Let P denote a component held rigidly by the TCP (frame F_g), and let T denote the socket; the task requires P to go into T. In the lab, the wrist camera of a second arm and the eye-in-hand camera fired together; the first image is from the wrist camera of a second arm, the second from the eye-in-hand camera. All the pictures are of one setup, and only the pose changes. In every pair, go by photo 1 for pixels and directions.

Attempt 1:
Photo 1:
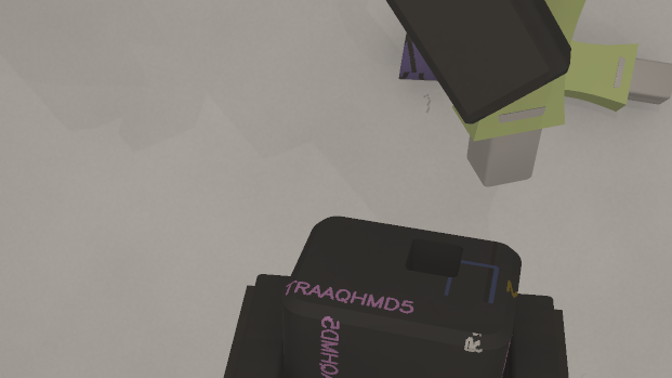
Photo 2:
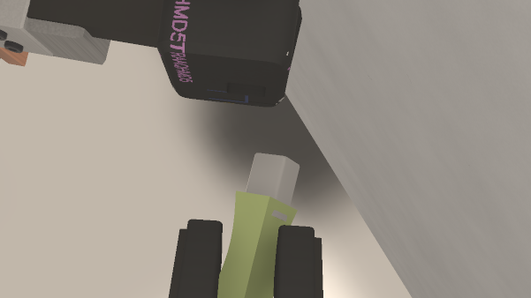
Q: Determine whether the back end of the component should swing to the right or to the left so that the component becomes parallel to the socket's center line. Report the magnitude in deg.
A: 0°
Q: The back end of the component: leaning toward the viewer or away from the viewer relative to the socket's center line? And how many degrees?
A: 6° toward
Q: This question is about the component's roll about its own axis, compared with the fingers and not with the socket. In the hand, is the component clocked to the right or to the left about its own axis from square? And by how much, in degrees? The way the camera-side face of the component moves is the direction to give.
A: 30° right
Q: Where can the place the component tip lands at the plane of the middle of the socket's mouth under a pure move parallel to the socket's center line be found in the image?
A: x=486, y=232

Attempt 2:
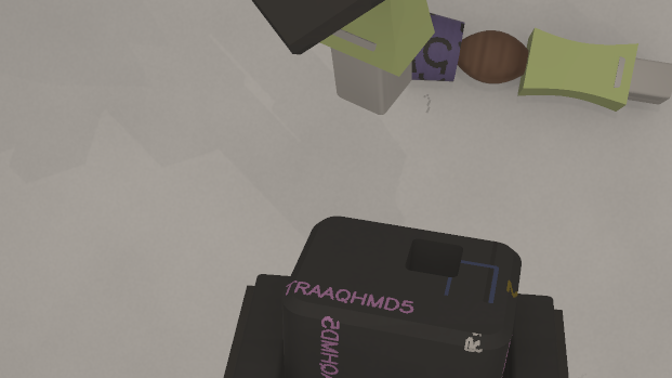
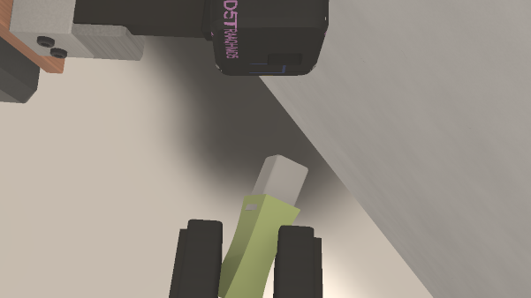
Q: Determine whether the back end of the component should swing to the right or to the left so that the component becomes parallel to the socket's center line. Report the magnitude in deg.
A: 4° right
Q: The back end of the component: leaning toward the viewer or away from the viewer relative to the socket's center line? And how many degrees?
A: 20° toward
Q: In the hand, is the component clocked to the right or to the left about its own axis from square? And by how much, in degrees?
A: 21° left
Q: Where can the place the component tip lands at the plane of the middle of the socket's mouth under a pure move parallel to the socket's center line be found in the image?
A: x=365, y=244

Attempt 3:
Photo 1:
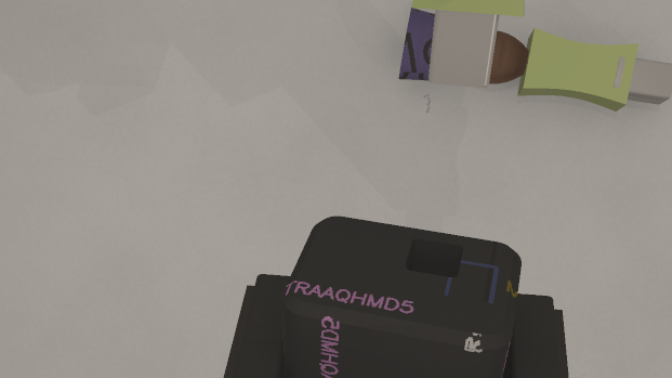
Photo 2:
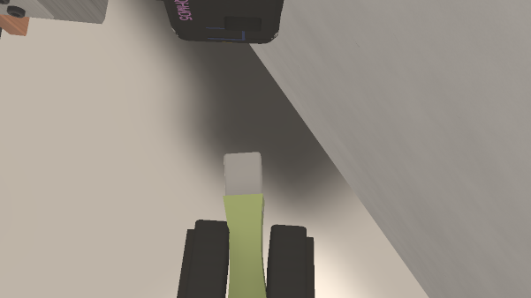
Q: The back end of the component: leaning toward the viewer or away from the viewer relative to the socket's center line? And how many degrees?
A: 6° away
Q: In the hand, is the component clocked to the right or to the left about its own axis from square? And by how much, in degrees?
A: 3° right
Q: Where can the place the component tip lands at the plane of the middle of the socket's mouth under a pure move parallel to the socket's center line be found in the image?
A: x=436, y=249

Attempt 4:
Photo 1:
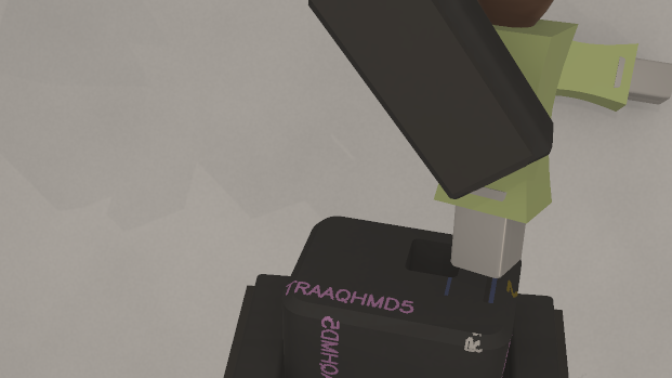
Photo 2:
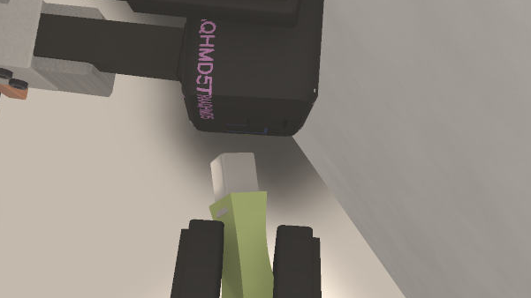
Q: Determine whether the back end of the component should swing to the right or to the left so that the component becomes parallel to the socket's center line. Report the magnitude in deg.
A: 4° right
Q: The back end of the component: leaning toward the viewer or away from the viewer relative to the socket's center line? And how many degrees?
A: 11° away
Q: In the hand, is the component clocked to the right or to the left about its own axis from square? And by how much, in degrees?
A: 22° left
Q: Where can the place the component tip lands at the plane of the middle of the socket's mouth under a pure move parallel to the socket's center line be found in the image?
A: x=479, y=294
